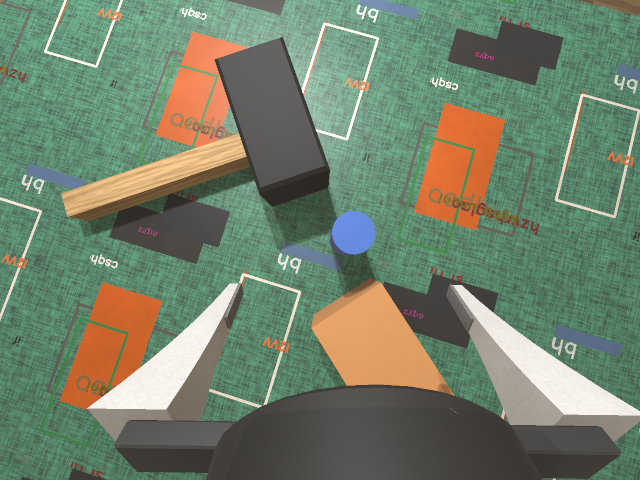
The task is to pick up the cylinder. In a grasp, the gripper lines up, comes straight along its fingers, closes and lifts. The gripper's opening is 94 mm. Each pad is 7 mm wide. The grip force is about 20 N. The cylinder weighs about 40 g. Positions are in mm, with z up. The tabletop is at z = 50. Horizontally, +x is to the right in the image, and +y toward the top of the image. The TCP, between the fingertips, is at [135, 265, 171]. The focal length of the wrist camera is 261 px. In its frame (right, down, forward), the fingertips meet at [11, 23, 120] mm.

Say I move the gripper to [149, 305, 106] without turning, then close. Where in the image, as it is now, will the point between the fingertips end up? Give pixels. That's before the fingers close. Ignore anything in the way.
[355, 222]

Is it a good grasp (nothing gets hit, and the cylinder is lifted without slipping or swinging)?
Yes

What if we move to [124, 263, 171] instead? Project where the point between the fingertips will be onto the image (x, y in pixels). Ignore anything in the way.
[319, 292]

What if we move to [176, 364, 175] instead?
[431, 76]

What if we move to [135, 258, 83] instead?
[335, 285]

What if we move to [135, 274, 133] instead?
[339, 265]
